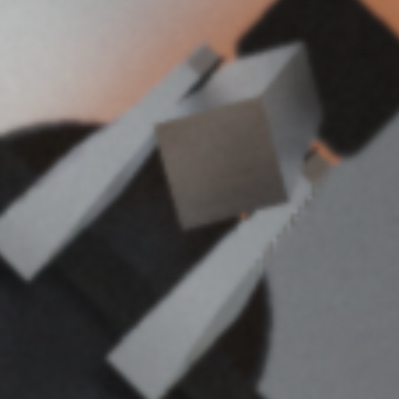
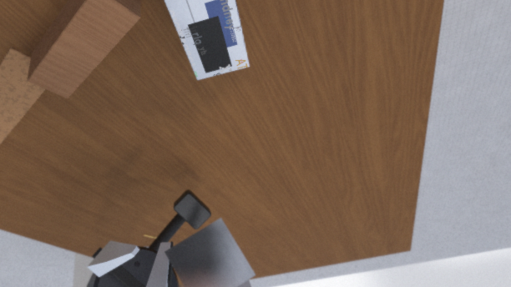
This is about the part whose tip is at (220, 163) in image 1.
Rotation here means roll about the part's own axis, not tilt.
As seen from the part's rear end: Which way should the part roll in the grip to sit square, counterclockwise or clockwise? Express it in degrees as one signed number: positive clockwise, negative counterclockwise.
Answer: +30.9
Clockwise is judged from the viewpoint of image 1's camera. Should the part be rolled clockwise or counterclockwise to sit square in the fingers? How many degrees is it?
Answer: counterclockwise, 30.9°
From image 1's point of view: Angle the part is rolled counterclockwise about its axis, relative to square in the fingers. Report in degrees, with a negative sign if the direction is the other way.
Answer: -30.9
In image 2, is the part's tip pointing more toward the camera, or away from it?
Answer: away
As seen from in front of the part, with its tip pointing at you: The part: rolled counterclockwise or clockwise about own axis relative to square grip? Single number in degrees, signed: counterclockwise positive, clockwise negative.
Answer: -30.9
